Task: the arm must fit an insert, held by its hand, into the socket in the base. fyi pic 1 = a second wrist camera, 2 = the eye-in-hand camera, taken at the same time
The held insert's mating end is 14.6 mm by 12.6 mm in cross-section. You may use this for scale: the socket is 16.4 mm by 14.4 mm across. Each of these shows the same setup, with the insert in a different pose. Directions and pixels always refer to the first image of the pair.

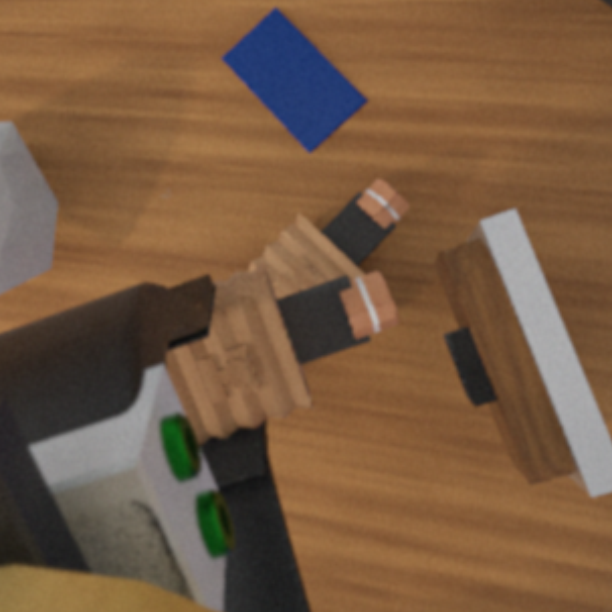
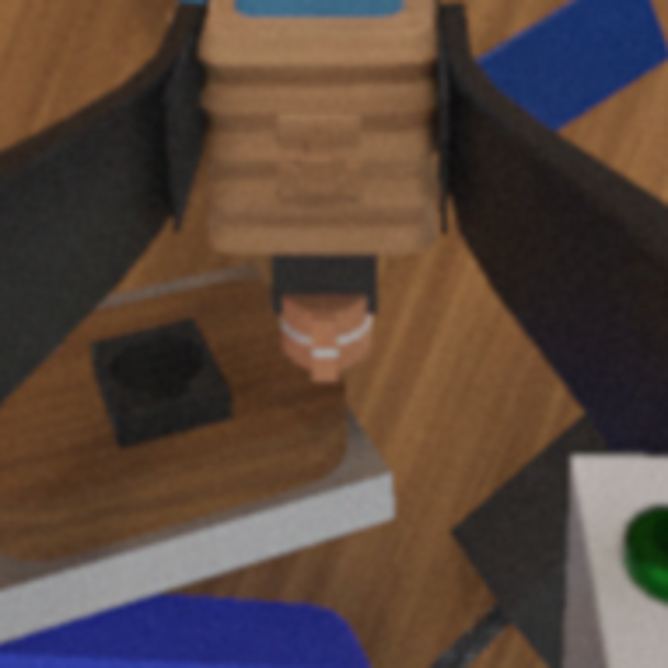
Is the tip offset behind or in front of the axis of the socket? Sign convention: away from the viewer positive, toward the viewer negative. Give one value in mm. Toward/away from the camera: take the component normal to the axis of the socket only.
-20
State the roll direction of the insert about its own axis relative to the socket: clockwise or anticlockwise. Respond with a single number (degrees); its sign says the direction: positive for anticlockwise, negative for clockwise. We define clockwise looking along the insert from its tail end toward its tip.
-22
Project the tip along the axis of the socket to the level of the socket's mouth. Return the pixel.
(428,283)

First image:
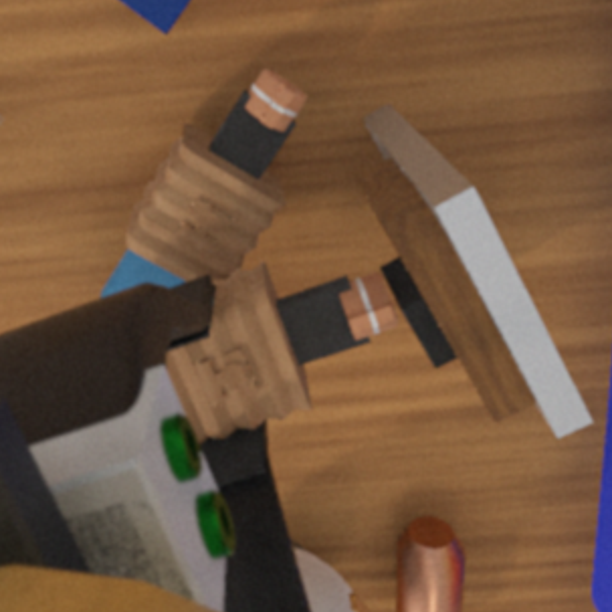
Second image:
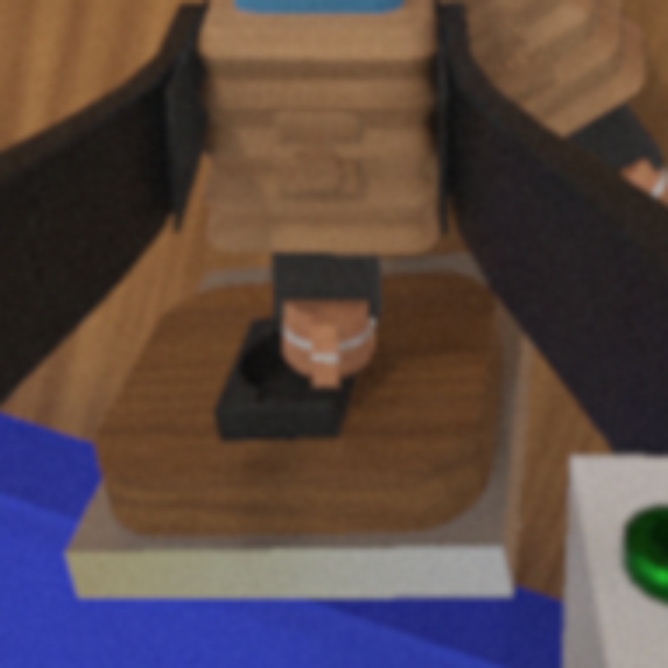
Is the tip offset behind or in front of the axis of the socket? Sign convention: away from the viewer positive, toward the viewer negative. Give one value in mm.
-4
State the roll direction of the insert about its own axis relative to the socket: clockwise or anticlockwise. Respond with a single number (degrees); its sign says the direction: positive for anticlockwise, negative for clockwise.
8
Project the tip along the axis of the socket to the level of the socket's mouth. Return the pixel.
(393,295)

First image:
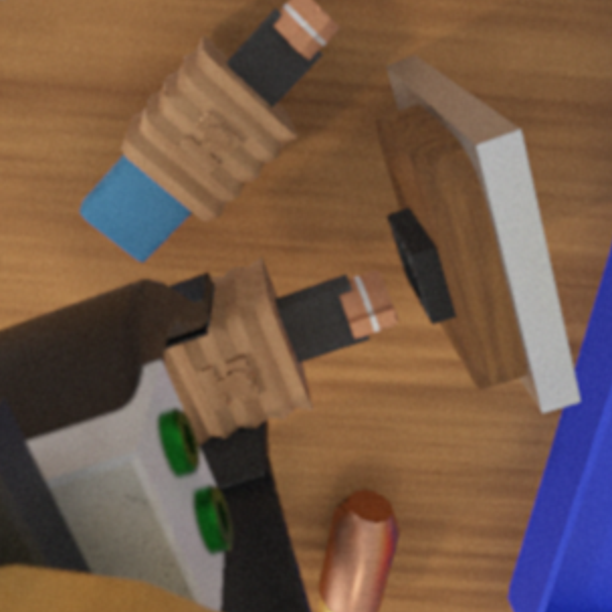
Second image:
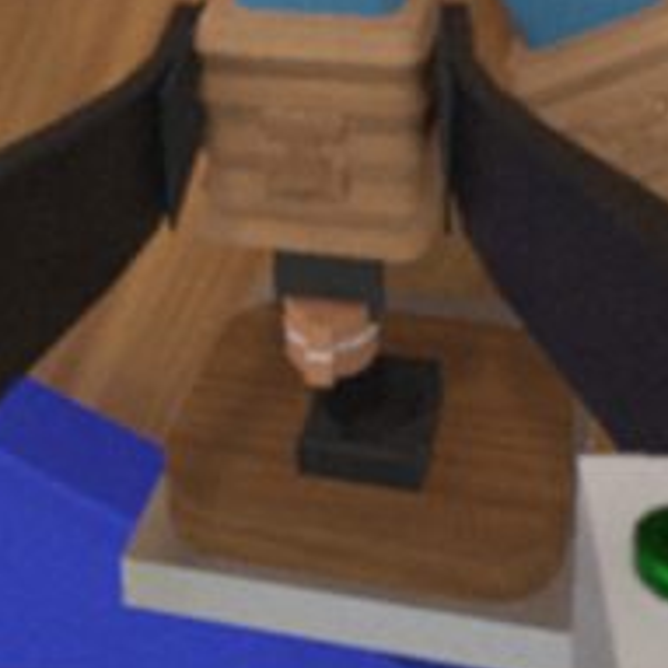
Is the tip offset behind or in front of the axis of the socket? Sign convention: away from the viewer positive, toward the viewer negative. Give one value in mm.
5
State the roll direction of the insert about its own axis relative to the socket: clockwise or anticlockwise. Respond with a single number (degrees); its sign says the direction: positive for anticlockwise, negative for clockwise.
1
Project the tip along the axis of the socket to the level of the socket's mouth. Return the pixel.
(413,288)

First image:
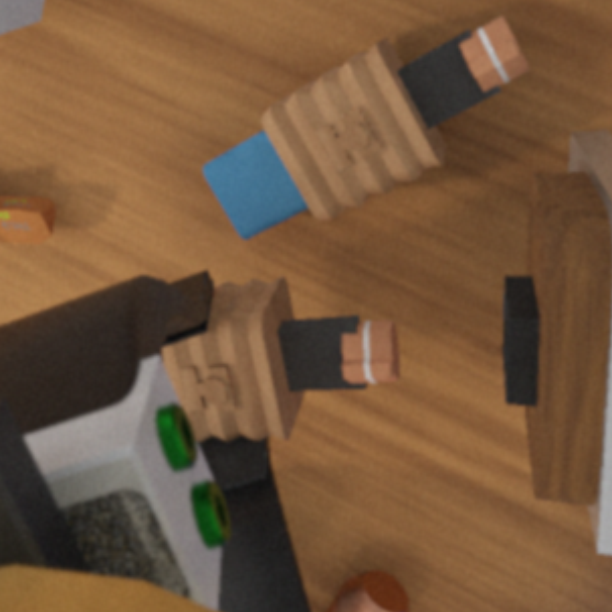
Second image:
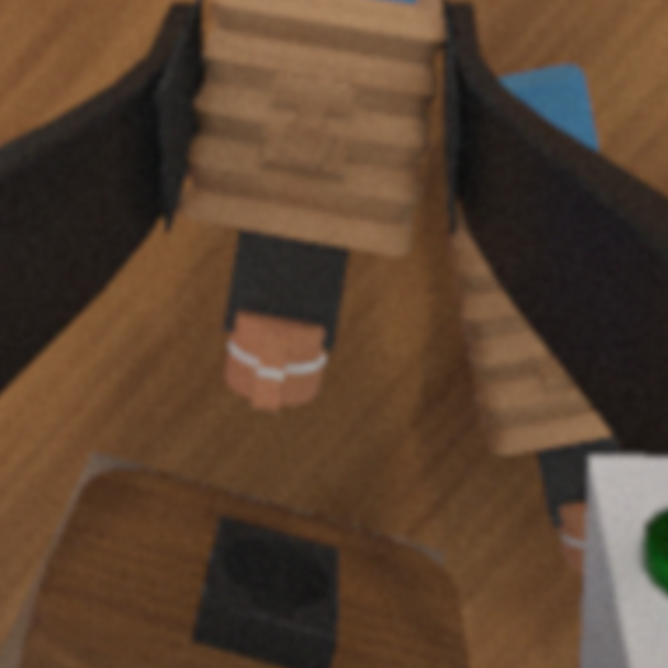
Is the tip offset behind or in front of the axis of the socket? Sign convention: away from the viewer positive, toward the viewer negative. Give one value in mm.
7
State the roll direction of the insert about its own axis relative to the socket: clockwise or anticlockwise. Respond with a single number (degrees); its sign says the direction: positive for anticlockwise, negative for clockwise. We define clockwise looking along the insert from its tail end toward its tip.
-2
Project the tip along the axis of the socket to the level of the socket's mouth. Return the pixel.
(503,356)
